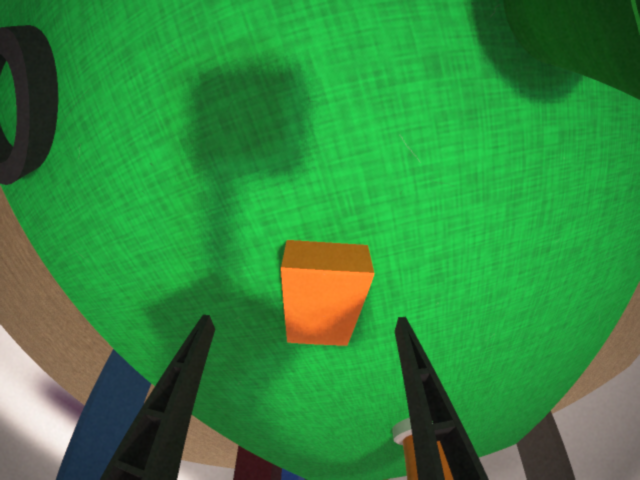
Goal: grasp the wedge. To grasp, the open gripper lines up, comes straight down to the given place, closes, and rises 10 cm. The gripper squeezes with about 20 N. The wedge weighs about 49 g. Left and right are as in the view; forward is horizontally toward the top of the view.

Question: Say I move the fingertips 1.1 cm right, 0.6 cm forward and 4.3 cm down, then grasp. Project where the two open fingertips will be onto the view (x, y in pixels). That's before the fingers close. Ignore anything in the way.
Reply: [251, 256] and [401, 255]

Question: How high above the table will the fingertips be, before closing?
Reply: 0.6 cm

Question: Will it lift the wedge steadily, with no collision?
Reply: Yes.
